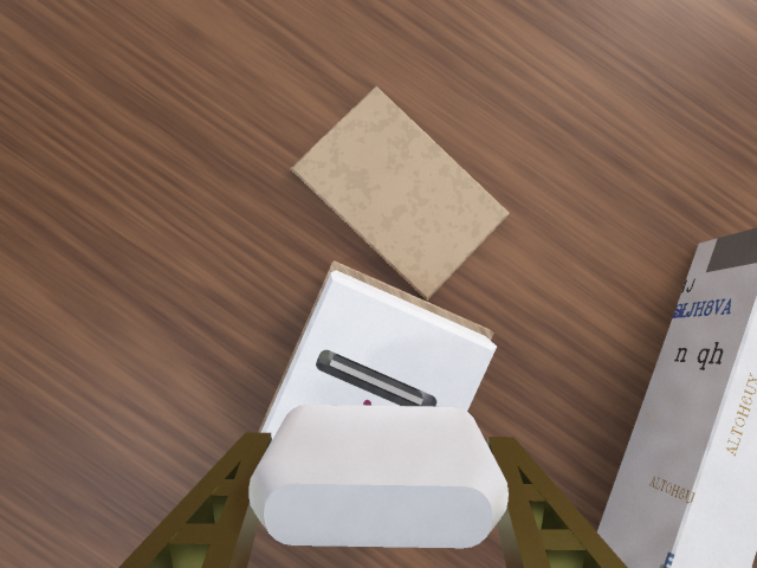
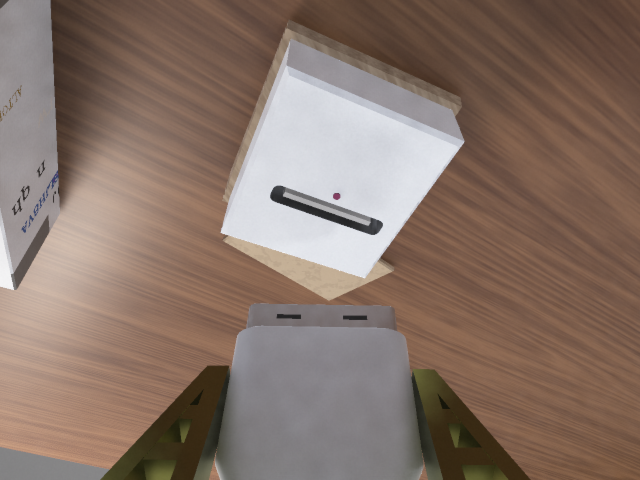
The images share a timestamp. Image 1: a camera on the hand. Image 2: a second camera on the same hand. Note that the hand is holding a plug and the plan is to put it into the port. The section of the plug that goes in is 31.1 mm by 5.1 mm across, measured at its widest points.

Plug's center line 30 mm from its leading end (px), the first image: [378, 486]
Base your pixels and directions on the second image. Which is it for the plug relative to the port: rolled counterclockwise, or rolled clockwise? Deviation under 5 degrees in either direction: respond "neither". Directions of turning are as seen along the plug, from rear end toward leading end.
Counterclockwise
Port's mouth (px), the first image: [376, 383]
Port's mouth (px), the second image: [327, 211]
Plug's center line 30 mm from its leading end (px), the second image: [319, 451]
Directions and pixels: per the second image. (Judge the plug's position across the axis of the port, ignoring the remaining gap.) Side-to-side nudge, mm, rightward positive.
1.1 mm
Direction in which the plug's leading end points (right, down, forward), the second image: [0.01, -0.67, 0.74]
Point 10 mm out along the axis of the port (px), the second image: [327, 236]
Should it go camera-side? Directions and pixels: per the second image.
Yes.
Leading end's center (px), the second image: [322, 311]
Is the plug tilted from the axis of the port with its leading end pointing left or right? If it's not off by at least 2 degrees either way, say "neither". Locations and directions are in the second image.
neither
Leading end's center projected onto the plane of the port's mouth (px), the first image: [380, 378]
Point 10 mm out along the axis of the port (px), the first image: [375, 393]
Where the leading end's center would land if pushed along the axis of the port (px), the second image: [323, 215]
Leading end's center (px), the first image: [380, 418]
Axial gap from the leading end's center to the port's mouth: 32.7 mm
